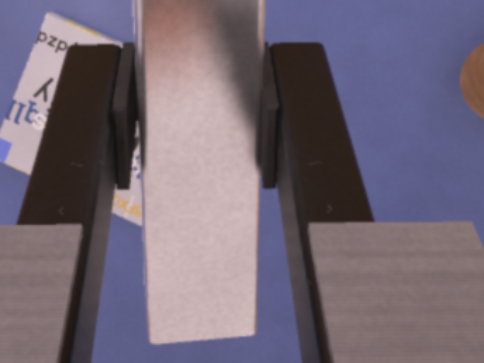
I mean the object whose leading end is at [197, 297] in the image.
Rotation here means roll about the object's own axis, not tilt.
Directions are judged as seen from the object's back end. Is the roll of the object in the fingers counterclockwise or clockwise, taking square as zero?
counterclockwise

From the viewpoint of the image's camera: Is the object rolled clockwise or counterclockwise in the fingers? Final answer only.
counterclockwise

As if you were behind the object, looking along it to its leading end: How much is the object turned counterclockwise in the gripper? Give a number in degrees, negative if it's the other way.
+6
